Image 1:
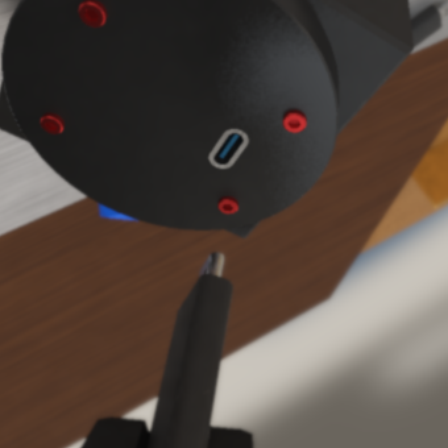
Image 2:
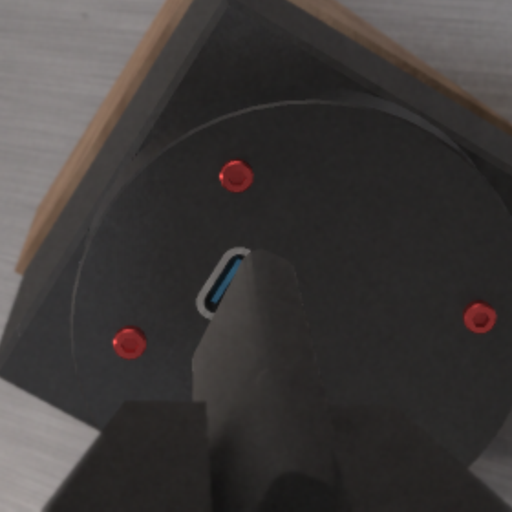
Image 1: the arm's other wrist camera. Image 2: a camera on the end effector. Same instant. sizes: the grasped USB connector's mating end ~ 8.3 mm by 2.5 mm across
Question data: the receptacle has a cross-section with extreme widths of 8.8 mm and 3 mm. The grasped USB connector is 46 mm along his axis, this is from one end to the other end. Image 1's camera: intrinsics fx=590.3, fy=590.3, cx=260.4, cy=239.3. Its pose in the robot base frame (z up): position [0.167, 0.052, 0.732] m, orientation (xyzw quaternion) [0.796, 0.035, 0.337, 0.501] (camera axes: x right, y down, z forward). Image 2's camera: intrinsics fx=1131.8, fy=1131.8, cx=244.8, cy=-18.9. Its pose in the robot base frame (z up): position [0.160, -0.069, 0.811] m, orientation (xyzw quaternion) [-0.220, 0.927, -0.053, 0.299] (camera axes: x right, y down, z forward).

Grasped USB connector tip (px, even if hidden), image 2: [240, 288]
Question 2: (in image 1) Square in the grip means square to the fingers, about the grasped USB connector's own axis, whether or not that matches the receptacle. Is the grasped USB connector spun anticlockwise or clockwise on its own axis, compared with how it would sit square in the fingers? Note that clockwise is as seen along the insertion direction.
Clockwise
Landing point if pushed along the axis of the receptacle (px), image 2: [232, 218]
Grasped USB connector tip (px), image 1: [211, 264]
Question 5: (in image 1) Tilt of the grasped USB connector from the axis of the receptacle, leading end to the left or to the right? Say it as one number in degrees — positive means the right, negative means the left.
0
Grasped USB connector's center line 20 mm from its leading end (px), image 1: [191, 366]
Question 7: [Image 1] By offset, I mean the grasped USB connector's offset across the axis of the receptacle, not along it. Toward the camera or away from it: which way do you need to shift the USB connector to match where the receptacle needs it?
Toward
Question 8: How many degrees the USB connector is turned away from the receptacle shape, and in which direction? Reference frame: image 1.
5° counterclockwise
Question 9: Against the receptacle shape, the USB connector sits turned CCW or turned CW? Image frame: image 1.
CCW
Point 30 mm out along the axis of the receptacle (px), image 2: [237, 407]
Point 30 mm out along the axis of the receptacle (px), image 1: [200, 275]
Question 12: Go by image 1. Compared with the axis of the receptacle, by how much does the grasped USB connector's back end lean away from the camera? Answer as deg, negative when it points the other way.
1
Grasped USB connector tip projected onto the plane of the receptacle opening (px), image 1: [228, 182]
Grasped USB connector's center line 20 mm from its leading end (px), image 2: [250, 377]
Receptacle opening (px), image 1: [228, 149]
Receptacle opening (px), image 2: [227, 283]
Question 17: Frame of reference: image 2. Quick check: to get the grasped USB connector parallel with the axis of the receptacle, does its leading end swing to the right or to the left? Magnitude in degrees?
0°
